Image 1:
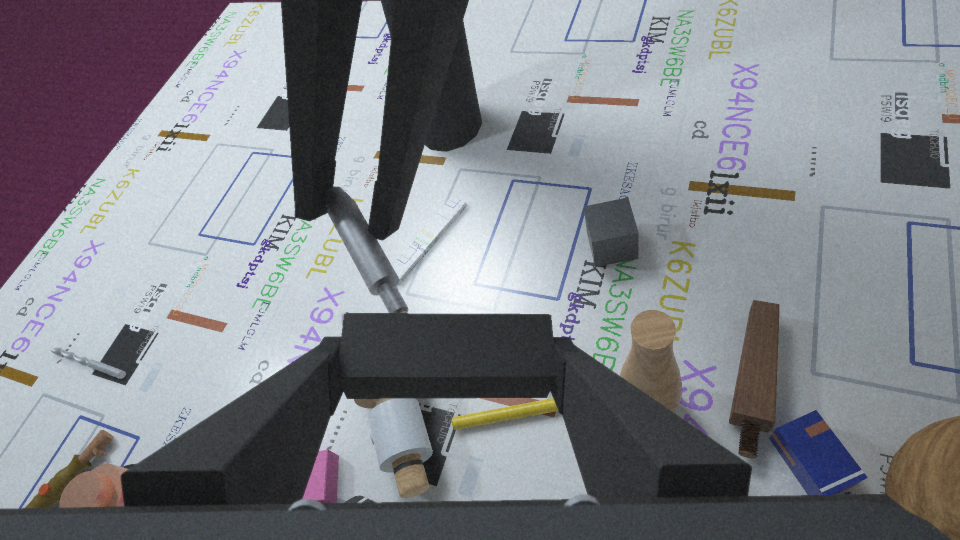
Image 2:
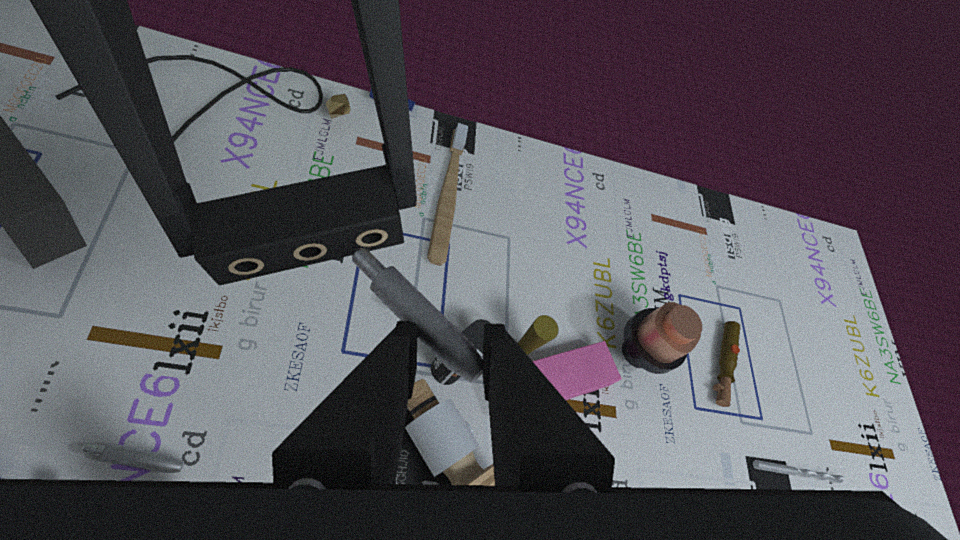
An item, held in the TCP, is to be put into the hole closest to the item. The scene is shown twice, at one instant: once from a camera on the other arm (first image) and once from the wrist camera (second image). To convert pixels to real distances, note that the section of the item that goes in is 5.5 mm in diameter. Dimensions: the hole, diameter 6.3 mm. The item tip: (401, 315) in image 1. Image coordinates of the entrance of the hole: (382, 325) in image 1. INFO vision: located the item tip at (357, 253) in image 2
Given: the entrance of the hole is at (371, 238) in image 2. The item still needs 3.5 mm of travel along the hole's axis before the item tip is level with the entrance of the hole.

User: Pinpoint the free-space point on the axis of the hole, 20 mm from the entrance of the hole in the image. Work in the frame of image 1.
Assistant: (387, 265)
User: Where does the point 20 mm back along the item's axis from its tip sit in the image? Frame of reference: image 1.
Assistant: (372, 262)
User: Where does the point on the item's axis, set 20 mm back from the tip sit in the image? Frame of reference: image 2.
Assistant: (403, 299)
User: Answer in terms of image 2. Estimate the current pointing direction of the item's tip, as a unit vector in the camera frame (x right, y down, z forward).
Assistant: [-0.71, -0.66, 0.26]
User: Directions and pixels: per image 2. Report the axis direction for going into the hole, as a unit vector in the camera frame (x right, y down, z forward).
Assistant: [-0.28, -0.88, 0.39]
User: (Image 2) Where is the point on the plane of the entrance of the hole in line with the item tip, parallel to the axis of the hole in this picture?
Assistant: (355, 242)
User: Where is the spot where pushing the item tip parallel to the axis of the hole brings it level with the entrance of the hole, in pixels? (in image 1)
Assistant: (400, 326)
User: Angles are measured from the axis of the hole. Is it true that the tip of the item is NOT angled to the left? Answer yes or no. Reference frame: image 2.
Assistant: no
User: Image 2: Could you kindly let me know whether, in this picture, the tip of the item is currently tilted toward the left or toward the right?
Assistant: The tip is tilted toward the left.
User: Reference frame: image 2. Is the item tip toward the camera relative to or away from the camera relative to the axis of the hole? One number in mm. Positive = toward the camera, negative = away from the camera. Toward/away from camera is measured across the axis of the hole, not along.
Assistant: -0.5
